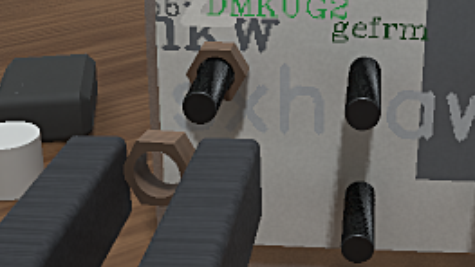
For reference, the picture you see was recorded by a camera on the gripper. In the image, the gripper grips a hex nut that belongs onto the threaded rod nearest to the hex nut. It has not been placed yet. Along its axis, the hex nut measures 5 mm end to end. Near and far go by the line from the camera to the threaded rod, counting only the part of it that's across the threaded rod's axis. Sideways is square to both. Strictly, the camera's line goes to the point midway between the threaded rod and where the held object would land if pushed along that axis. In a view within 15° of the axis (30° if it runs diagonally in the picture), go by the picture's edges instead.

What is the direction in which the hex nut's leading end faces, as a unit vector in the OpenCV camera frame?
[0.14, -0.36, 0.92]

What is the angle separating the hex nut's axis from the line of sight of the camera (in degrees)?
30°

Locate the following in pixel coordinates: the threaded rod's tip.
[199, 108]

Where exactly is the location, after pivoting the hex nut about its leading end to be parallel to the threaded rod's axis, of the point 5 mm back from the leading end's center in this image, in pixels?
[161, 176]

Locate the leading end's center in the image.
[169, 161]

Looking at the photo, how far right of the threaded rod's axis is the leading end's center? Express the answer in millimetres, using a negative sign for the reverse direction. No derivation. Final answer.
-0.5

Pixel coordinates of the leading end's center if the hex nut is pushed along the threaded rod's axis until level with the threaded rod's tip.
[194, 110]

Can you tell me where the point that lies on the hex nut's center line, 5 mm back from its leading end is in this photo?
[156, 174]

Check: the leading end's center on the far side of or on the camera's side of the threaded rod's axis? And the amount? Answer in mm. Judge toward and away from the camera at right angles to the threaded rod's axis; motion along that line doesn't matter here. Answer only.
far side, 0.7 mm

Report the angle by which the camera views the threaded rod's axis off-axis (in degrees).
24°

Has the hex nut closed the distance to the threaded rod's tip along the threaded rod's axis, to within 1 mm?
no

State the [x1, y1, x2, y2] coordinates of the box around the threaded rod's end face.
[182, 91, 216, 124]

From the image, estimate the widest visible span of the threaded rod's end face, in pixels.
35 px

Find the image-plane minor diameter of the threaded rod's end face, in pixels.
32 px

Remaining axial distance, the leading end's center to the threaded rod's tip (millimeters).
19.9 mm

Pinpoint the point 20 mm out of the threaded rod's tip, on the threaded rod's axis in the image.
[174, 159]

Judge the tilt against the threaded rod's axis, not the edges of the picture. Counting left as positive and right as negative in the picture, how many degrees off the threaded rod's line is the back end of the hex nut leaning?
8°
